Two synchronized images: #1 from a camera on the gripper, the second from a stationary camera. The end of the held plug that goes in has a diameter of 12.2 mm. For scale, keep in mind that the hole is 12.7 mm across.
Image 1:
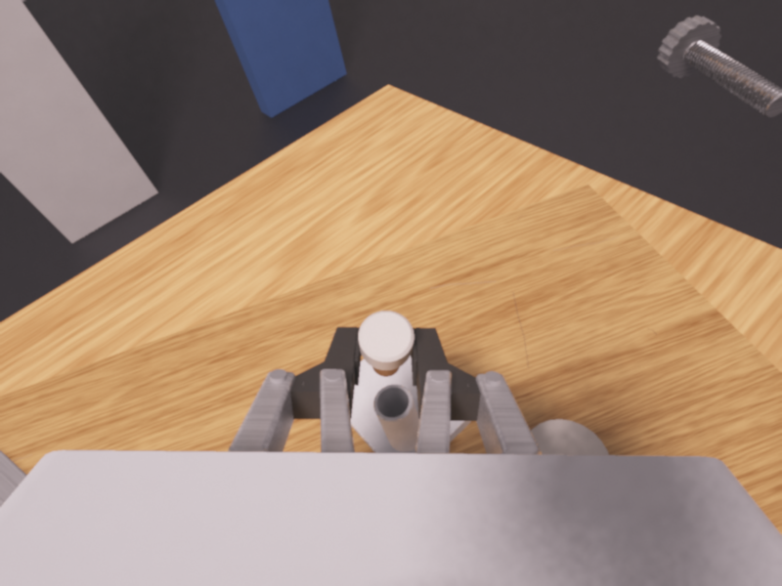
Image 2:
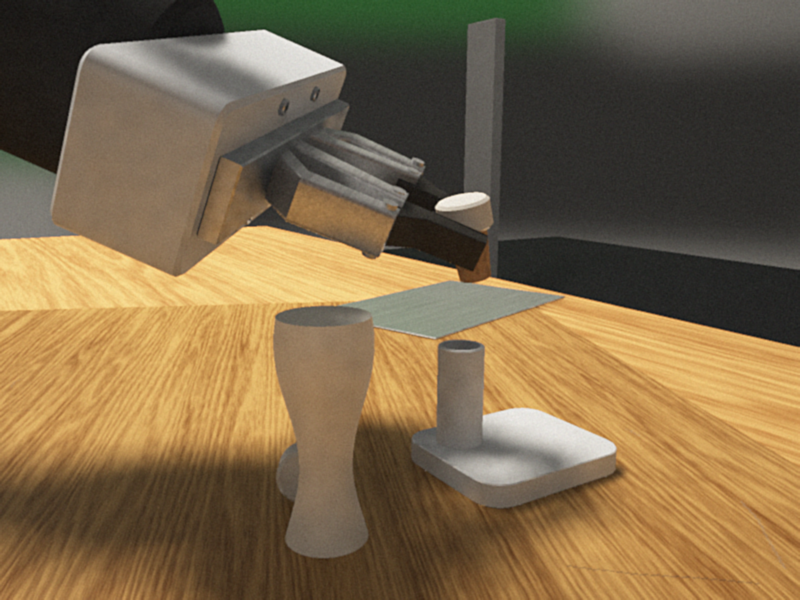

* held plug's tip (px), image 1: (386, 362)
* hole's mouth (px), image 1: (392, 402)
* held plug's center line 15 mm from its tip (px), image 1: (386, 347)
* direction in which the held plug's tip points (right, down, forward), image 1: [-0.01, 0.48, 0.88]
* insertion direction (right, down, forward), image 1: [0.17, 0.62, 0.77]
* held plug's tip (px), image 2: (475, 277)
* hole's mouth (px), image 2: (461, 345)
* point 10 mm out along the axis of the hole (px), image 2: (462, 315)
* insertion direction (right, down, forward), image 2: [-0.01, 0.98, 0.20]
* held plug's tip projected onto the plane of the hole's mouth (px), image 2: (473, 346)
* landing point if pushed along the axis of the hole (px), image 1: (396, 392)
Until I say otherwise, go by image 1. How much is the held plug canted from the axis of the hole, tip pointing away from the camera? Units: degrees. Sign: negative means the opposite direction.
13
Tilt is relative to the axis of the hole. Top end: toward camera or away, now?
toward
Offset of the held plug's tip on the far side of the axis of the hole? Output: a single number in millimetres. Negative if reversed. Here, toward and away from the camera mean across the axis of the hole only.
3.4
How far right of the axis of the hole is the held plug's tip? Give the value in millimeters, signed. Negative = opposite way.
2.7
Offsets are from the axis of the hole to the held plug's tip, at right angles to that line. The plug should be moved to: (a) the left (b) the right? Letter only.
a
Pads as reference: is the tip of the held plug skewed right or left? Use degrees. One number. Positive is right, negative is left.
0
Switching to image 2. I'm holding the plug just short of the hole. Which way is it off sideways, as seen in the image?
Right.
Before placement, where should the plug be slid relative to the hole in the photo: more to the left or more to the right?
It should be slid more to the left.
